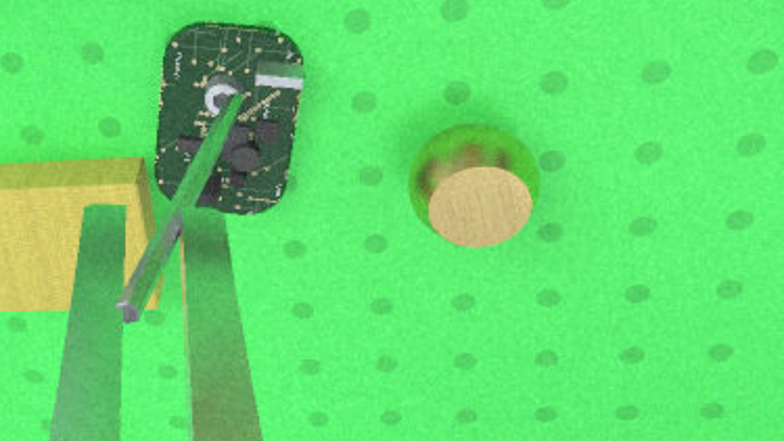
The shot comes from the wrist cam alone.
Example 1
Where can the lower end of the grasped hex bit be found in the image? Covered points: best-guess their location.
(235, 100)
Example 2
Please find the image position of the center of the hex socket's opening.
(222, 101)
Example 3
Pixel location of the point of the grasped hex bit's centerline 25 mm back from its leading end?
(209, 150)
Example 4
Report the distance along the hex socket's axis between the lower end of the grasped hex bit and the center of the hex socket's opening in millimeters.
11.5 mm
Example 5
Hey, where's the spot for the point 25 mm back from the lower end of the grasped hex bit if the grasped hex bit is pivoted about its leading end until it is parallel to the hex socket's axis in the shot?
(228, 161)
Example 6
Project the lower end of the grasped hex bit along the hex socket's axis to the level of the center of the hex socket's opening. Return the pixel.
(238, 76)
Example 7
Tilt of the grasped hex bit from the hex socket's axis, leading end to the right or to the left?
Right
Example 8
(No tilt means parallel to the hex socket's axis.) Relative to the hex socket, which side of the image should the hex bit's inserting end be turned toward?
Left
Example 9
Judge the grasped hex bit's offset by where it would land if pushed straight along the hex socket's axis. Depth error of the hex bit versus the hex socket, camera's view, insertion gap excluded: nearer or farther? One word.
nearer
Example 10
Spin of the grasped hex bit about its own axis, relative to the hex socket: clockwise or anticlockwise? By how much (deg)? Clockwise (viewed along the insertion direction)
Can't tell exactly from this view: probably between 26° clockwise and 5° anticlockwise. A closer look or another angle would help.
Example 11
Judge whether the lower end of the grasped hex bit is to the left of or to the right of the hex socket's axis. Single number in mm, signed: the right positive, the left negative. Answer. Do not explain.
2.8
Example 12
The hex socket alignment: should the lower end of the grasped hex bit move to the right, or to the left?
Left
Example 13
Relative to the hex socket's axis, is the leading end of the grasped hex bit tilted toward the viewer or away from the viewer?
Away
